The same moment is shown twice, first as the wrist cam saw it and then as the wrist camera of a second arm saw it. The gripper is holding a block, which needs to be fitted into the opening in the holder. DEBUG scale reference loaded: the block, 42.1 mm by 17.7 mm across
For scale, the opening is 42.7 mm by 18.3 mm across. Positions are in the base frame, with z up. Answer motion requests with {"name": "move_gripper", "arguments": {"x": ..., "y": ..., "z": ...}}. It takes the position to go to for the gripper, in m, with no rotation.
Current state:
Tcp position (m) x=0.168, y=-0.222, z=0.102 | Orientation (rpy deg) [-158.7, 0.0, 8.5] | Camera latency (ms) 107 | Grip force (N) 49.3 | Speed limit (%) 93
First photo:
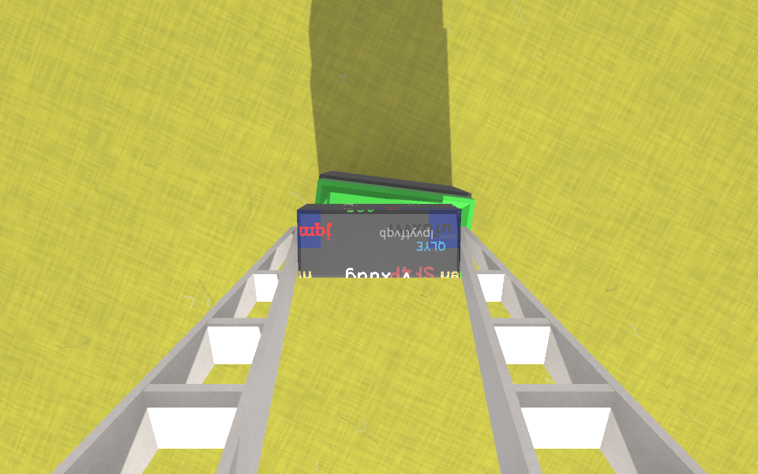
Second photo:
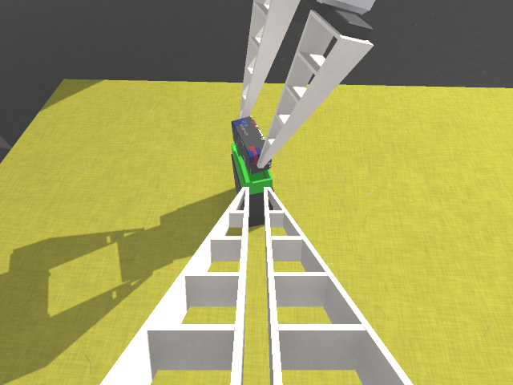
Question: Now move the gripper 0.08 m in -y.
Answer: {"name": "move_gripper", "arguments": {"x": 0.168, "y": -0.302, "z": 0.102}}
